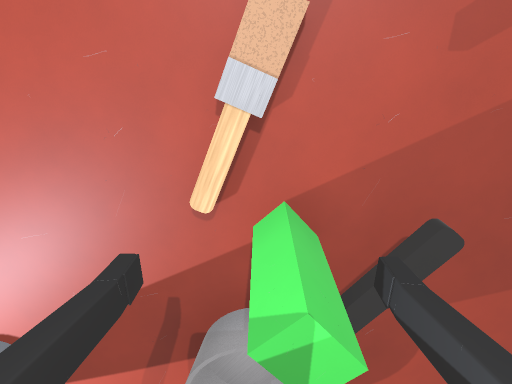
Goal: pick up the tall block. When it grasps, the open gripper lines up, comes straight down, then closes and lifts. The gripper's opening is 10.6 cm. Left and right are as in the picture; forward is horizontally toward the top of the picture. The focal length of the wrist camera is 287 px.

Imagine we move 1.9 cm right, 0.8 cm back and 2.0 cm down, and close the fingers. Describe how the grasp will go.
It slips out as the fingers close.
